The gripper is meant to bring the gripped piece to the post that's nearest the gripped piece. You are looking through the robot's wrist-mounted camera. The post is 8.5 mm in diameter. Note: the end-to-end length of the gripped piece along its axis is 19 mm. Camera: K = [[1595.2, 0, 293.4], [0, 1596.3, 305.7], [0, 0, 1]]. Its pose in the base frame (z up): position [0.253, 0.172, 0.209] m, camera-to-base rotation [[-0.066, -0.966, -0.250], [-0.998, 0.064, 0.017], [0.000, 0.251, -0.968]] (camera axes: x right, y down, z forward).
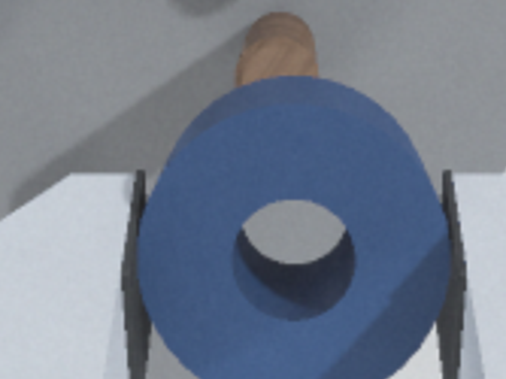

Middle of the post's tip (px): [276, 81]
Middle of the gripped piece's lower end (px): [294, 211]
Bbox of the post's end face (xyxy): [242, 46, 310, 115]
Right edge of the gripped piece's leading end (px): [430, 211]
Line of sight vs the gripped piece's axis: 11°
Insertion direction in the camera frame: [0.00, -0.25, 0.97]
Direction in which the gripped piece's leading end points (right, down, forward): [0.00, -0.25, 0.97]

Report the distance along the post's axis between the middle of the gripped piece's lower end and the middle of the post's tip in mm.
Hard to tell from nearly end-on: probably 10 to 27 mm. A side view would help.
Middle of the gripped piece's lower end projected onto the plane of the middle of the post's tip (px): [294, 173]
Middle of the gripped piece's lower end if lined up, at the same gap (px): [274, 106]

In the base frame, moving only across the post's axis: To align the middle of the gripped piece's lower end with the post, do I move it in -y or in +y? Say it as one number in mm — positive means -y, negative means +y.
-1.1

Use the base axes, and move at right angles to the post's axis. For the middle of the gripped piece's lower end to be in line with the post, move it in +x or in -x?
+x

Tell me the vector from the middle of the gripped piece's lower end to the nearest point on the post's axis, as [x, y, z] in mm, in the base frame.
[9.4, 1.1, 0.0]

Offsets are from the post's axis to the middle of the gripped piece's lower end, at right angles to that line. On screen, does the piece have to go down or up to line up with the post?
Up

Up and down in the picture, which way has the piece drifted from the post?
Down

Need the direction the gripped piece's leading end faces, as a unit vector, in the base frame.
[0.00, 0.00, -1.00]

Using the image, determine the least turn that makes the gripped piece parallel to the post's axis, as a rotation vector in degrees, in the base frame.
[0, 0, 0]

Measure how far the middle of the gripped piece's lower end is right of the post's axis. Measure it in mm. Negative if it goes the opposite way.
+1.8
